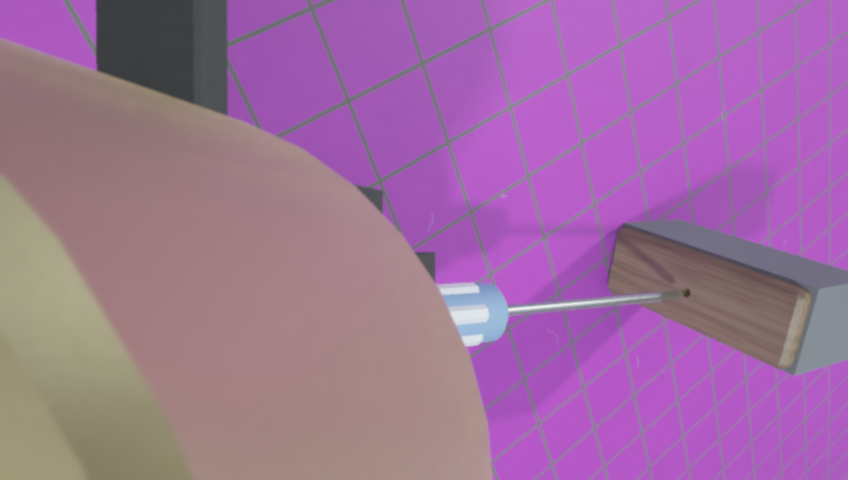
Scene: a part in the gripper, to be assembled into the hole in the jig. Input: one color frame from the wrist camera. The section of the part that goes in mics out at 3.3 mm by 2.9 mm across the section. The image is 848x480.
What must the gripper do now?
Tilt the part's rear end 2° down in the image, pivoting on its tip. Turn it 16° clockwise, as seen from its rear end. Shift the part 0.6 mm away from the camera. Then guide it straight in.
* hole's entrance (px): (686, 292)
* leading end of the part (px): (677, 294)
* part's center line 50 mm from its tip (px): (575, 304)
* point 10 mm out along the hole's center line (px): (667, 295)
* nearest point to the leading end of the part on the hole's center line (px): (675, 294)
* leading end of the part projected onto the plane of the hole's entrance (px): (687, 293)
